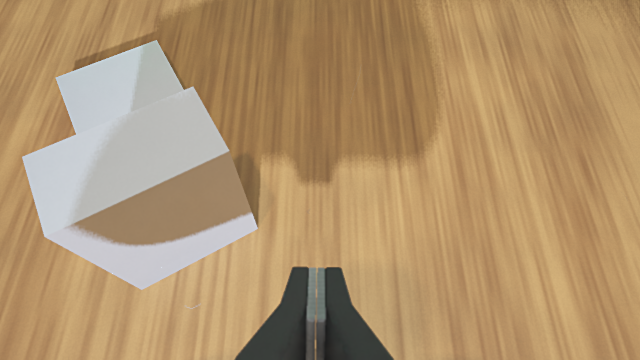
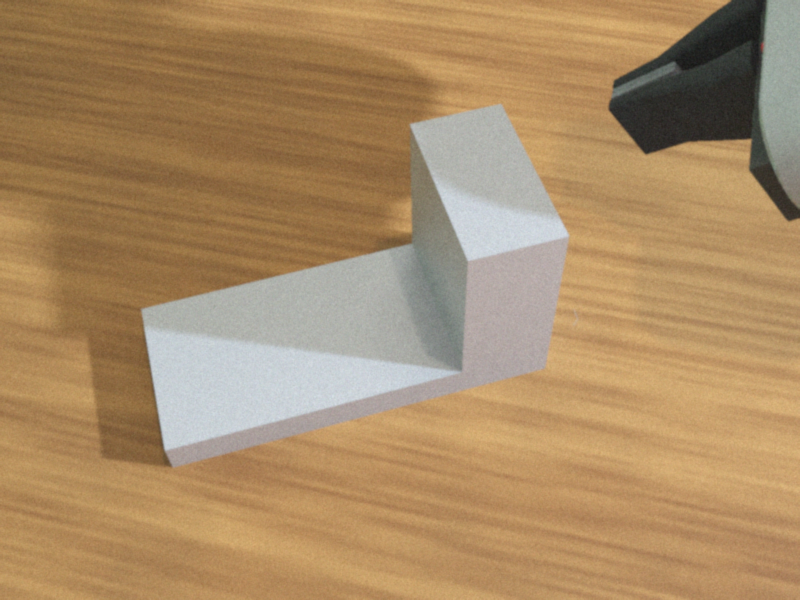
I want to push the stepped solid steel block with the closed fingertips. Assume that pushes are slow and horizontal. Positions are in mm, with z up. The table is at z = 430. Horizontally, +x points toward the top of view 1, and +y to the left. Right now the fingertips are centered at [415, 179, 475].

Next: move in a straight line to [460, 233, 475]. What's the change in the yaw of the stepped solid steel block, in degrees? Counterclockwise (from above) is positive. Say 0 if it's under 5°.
0

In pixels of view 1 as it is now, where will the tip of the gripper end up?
[164, 167]

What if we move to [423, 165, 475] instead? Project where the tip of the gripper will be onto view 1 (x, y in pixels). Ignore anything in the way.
[360, 271]

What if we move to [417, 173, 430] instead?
[330, 314]

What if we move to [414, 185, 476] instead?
[296, 301]

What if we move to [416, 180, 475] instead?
[315, 294]
